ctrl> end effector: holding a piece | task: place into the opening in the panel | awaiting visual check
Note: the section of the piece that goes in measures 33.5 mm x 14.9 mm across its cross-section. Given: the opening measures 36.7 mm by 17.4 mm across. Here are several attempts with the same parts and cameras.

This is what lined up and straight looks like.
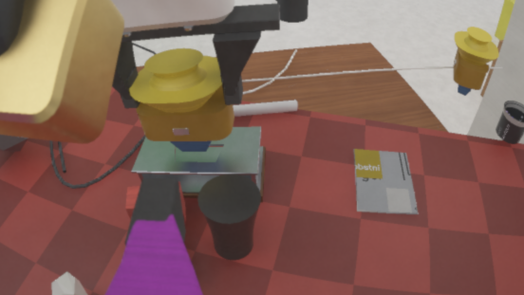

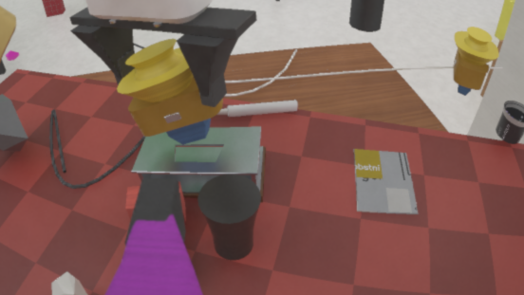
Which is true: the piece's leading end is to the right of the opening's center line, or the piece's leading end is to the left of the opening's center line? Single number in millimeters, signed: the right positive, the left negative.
1
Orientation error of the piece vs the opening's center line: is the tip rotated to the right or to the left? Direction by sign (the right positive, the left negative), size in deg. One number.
11
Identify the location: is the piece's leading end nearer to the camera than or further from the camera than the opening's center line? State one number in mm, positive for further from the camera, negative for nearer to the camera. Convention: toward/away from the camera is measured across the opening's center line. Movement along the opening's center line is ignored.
6
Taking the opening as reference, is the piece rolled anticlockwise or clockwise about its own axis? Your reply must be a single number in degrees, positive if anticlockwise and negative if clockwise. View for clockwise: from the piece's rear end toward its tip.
6
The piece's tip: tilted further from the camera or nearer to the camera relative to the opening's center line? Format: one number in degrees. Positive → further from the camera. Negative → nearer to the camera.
-9
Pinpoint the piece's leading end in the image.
[194, 137]
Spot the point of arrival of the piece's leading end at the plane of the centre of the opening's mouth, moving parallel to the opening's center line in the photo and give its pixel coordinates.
[197, 147]

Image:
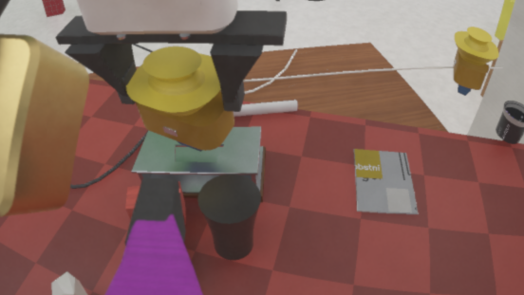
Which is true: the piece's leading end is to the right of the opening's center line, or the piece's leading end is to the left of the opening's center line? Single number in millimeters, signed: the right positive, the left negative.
0
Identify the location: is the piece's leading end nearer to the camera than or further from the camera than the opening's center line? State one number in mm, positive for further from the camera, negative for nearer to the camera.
-1
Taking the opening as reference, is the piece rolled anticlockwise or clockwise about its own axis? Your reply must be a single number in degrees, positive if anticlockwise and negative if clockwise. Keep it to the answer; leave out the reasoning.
-22
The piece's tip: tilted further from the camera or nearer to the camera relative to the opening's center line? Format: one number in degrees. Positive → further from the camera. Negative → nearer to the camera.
7
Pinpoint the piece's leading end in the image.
[193, 142]
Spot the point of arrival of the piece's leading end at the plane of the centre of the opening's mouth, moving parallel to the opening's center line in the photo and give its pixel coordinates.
[196, 153]

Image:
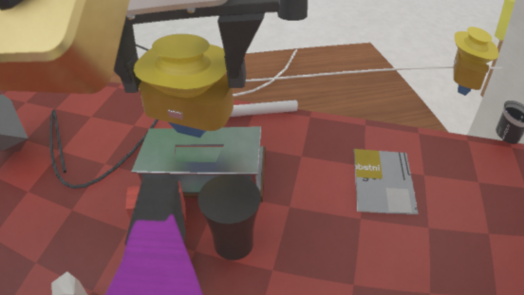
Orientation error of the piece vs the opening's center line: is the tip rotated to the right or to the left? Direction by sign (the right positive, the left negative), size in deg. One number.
-5
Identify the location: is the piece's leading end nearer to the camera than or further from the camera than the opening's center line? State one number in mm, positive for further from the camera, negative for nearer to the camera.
11
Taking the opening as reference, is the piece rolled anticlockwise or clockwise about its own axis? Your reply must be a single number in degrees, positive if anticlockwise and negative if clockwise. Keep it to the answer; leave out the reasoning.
-13
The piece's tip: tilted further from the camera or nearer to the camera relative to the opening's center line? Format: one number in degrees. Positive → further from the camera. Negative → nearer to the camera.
4
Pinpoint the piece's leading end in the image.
[191, 130]
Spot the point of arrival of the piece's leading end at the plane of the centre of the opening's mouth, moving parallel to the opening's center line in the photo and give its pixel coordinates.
[194, 142]

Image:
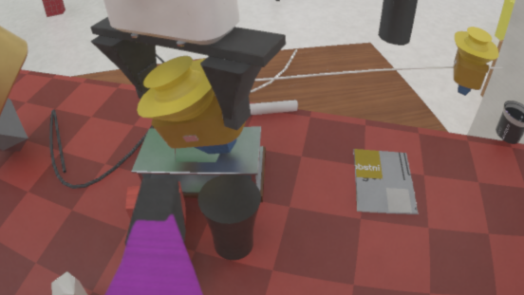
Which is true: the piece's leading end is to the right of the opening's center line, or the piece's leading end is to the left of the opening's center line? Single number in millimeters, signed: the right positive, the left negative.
17
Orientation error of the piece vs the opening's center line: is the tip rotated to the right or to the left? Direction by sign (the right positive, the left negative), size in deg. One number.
19
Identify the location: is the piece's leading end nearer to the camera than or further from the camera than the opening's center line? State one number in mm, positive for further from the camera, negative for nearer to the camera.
-5
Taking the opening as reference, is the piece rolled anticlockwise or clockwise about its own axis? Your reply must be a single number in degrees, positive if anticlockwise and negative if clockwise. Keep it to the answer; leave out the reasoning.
-13
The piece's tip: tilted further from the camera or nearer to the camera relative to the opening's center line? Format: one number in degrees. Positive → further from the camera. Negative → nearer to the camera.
-4
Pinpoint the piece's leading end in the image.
[221, 148]
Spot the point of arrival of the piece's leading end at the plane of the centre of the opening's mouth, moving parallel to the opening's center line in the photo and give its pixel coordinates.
[222, 151]

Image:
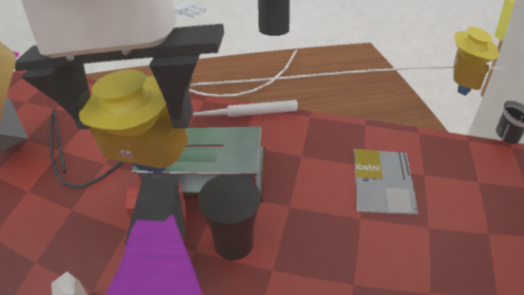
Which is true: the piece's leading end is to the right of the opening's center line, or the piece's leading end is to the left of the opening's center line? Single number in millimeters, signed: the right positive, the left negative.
-32
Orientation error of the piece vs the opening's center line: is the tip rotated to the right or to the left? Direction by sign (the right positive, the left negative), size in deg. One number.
2
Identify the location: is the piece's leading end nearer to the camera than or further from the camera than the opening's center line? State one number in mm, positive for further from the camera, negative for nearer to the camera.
-3
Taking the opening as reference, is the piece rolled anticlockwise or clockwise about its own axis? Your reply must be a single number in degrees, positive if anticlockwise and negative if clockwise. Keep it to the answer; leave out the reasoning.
-12
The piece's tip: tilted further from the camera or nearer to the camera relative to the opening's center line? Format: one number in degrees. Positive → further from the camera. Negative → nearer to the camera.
-1
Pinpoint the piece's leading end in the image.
[153, 166]
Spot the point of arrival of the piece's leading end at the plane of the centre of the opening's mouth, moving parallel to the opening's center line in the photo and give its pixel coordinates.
[154, 170]

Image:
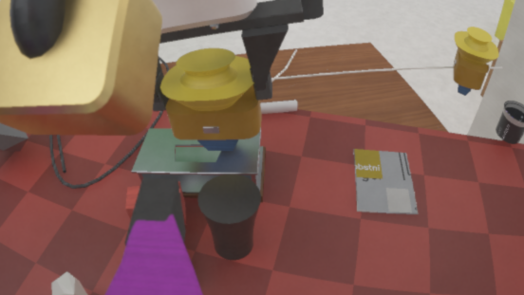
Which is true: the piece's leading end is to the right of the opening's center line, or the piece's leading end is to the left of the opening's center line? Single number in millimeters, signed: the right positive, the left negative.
18
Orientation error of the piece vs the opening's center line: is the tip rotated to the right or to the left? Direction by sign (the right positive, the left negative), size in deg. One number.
-1
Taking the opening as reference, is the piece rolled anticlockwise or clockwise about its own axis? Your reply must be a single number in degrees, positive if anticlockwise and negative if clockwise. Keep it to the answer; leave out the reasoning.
0
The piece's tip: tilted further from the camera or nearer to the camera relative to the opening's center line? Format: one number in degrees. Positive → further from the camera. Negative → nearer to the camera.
-1
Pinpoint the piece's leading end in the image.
[221, 146]
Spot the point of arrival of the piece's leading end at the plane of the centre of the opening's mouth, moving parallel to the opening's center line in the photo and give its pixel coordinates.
[221, 148]

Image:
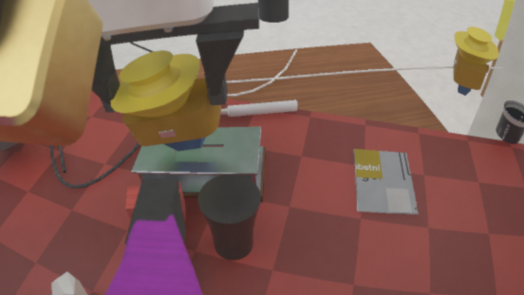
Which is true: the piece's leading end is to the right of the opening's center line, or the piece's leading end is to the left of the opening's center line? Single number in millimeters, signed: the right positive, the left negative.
-3
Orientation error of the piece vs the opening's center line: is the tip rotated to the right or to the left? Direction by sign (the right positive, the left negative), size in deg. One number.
11
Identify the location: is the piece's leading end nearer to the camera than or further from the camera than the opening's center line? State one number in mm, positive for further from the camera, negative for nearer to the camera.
1
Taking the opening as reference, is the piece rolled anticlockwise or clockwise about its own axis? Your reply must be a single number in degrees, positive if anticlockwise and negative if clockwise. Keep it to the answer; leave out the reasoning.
0
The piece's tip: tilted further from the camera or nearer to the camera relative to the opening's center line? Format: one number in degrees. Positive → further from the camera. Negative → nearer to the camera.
0
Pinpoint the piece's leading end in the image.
[190, 144]
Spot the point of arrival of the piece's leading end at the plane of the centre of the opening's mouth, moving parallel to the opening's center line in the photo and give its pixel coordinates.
[192, 152]
